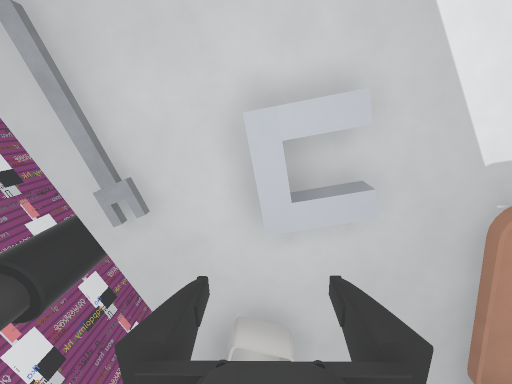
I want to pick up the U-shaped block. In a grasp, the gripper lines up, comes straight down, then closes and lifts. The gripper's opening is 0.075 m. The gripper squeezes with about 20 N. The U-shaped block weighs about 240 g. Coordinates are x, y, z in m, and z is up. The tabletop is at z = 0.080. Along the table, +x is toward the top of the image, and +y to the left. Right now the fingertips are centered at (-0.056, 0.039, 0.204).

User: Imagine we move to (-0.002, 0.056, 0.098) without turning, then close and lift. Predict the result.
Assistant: It's held firmly, and lifts cleanly.

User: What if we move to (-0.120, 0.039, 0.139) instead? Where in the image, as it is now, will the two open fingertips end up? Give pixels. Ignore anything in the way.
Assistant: (227, 298) and (306, 298)

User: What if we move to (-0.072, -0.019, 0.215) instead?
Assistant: (302, 322) and (430, 322)

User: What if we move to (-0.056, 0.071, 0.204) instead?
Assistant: (159, 284) and (277, 283)

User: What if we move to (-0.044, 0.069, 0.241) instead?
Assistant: (128, 313) and (285, 313)
